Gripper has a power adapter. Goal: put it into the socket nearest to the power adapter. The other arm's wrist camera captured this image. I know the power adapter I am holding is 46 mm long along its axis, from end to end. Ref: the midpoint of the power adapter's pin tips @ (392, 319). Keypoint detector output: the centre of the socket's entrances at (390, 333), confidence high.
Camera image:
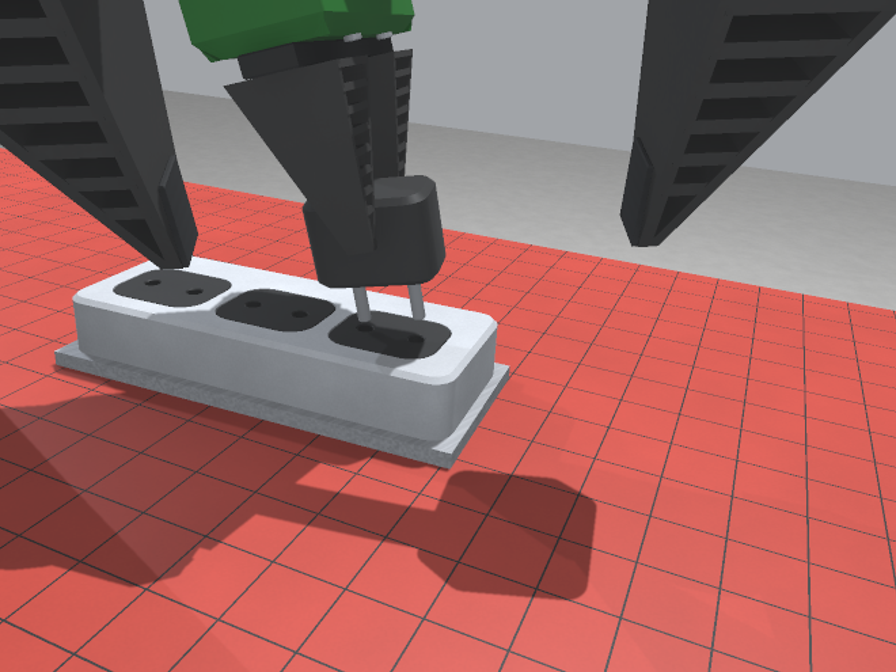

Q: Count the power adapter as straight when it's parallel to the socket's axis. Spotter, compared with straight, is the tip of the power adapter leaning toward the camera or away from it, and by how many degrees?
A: Away from the camera, 2.4°

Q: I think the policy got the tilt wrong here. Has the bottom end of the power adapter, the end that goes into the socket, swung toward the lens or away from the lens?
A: away

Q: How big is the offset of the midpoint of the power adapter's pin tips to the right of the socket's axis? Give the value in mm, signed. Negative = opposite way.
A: 0.4

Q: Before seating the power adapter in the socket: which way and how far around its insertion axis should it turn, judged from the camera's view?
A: clockwise 10.2°

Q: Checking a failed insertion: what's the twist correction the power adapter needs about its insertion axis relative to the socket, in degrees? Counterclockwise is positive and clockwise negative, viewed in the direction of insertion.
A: -10.2°

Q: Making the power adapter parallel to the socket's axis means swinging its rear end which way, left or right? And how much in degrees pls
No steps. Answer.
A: right, 10.9 degrees
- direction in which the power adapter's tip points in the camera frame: [0.13, 0.91, 0.40]
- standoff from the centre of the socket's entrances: 5.1 mm
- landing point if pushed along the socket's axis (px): (391, 333)
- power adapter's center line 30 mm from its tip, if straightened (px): (394, 234)
